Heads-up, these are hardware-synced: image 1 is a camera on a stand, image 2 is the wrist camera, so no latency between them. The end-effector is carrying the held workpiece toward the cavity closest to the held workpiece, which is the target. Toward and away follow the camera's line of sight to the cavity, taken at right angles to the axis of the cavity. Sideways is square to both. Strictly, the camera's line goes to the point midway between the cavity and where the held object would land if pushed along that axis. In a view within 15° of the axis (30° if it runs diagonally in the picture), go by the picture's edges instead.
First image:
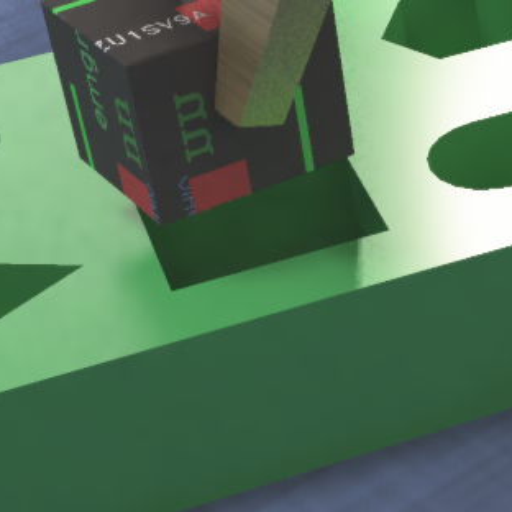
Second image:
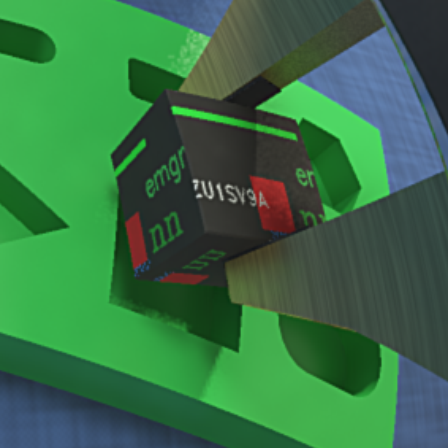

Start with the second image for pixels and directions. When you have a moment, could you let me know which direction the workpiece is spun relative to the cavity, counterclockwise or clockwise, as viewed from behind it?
Counterclockwise
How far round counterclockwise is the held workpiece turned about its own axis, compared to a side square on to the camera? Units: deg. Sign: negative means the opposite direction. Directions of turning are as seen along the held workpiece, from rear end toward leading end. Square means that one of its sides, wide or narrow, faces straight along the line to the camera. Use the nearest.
-30.2
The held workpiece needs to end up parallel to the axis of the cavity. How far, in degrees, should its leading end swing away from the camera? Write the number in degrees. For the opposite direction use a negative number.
3.2
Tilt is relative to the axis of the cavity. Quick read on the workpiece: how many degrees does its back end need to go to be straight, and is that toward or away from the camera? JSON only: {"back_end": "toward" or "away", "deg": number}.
{"back_end": "toward", "deg": 3.2}
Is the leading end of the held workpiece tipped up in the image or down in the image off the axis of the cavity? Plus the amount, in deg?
up, 2.5°
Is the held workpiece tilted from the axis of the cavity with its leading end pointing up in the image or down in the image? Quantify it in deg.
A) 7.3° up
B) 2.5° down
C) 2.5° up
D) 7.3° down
C
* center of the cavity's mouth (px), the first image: x=260, y=216
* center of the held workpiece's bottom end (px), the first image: x=218, y=157
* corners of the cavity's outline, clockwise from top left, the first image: x=134, y=203, x=342, y=148, x=389, y=230, x=171, y=291
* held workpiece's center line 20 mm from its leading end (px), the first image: x=192, y=27
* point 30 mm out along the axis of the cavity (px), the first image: x=209, y=26
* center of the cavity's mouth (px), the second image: x=182, y=268
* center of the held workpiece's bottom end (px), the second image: x=188, y=222
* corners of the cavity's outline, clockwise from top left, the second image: x=118, y=186, x=244, y=238, x=238, y=353, x=108, y=302
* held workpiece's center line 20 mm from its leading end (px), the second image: x=245, y=179
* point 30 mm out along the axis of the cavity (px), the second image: x=261, y=209
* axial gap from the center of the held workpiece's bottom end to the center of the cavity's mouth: 7.6 mm
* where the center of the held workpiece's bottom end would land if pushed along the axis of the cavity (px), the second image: x=171, y=236
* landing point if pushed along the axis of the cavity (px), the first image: x=230, y=203
